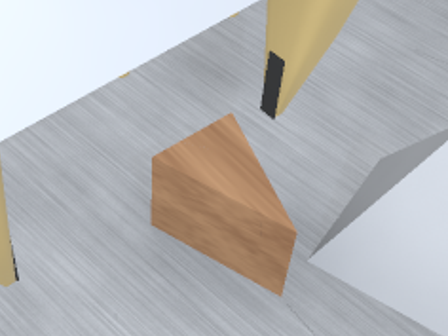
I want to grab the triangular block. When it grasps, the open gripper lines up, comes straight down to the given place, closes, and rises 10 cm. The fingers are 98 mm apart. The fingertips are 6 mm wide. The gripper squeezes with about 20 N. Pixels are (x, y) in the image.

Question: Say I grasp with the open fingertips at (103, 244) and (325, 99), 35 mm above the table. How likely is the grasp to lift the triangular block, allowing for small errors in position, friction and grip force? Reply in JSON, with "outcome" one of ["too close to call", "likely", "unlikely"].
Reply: {"outcome": "too close to call"}
